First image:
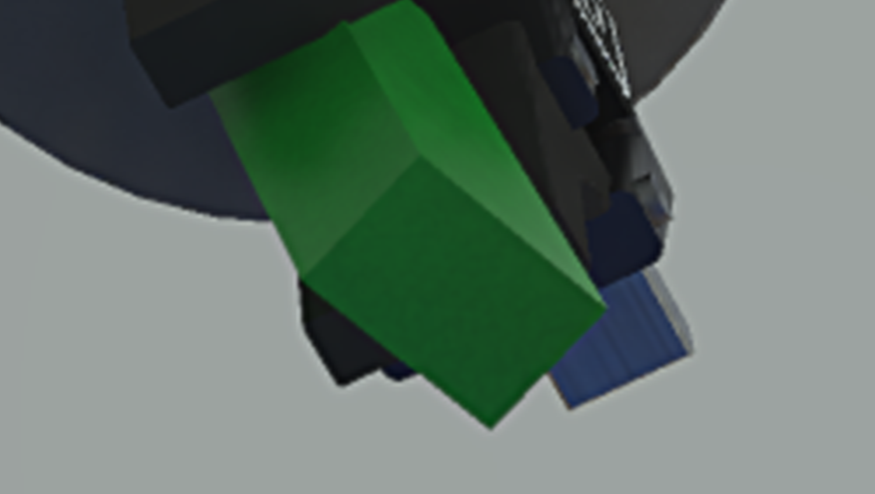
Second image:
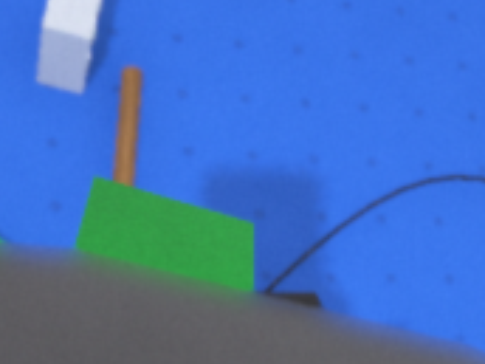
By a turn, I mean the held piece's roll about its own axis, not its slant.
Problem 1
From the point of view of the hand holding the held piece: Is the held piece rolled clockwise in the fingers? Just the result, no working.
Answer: Yes

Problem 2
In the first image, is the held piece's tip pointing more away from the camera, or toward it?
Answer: Toward

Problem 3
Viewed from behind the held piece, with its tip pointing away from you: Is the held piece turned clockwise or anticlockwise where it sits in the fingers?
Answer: Clockwise
